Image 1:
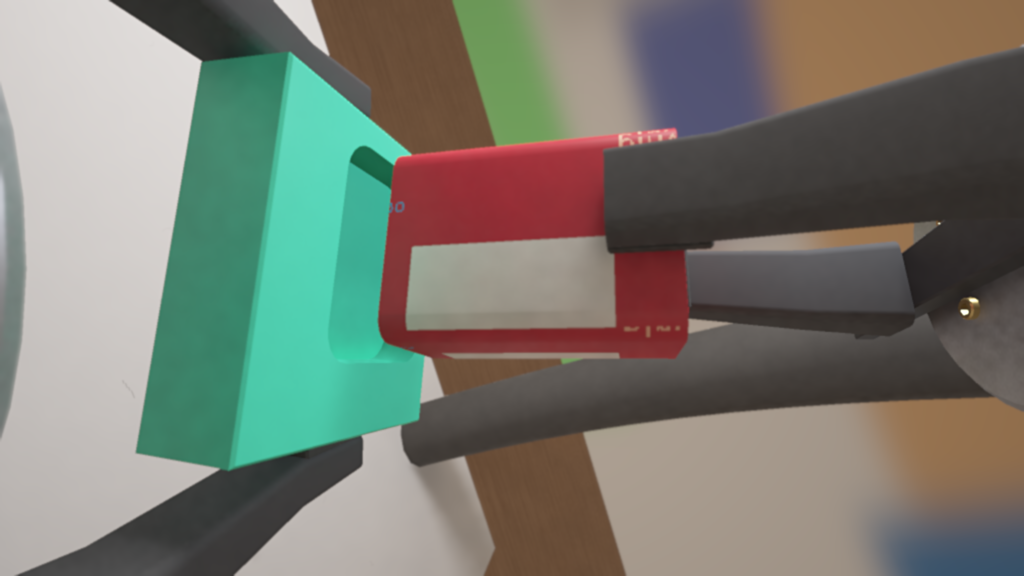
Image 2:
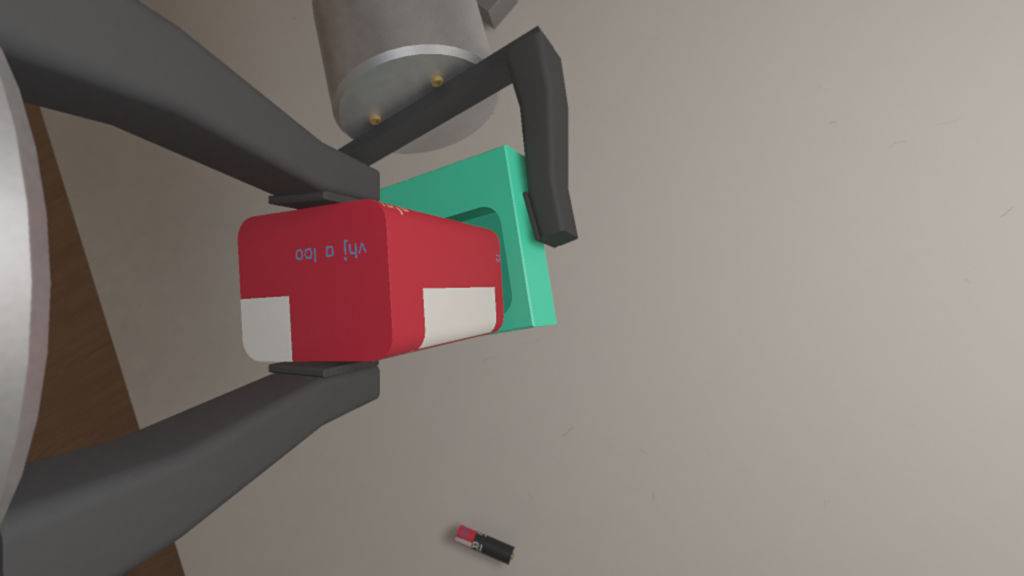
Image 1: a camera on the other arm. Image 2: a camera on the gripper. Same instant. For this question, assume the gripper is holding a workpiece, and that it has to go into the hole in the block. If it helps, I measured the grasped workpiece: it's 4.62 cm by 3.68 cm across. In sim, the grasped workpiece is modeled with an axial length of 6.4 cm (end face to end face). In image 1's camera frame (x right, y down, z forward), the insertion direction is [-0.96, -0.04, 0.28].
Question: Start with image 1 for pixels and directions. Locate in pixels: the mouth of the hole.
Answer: [388, 263]

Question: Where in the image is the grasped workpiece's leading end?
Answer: [419, 263]

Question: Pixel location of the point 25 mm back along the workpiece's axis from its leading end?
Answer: [512, 259]

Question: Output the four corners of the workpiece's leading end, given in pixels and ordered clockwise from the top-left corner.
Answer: [395, 147], [450, 211], [440, 360], [374, 340]

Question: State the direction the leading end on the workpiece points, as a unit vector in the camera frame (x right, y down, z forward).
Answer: [-0.97, 0.03, 0.22]

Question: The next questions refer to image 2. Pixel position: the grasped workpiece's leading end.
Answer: [443, 284]

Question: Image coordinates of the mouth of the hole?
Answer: [448, 271]

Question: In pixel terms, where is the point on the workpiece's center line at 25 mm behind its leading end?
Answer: [403, 284]

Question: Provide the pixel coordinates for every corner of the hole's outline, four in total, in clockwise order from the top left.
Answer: [390, 234], [497, 202], [515, 314], [403, 334]

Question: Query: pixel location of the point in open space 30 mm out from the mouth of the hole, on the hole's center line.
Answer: [394, 266]

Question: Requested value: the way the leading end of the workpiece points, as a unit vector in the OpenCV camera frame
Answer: [0.36, -0.01, 0.93]

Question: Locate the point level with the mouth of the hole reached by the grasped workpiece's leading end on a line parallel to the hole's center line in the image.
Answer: [452, 284]

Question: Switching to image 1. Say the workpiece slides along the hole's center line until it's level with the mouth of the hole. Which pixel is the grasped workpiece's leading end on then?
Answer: [399, 263]

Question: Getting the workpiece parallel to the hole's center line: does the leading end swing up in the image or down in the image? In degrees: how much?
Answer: 3.9° up

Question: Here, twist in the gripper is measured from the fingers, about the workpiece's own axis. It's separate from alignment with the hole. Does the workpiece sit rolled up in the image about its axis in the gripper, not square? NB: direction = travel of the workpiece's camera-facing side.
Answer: No

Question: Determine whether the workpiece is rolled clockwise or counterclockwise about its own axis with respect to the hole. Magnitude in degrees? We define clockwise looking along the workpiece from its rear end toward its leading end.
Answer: 7.1° clockwise

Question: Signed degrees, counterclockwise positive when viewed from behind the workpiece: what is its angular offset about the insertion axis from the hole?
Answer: -7.1

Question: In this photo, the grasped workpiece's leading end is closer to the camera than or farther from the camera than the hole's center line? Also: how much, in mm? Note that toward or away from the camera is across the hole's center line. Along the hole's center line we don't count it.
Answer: 5.4 mm farther

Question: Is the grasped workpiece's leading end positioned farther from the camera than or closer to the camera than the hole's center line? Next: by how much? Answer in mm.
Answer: 5.4 mm farther

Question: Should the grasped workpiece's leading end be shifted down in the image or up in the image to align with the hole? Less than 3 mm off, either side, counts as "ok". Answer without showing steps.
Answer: ok

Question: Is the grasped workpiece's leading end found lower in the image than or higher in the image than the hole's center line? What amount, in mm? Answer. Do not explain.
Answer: 0.1 mm higher

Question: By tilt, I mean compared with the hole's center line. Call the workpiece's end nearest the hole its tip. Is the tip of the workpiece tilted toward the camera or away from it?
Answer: toward

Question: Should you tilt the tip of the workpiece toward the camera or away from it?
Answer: away
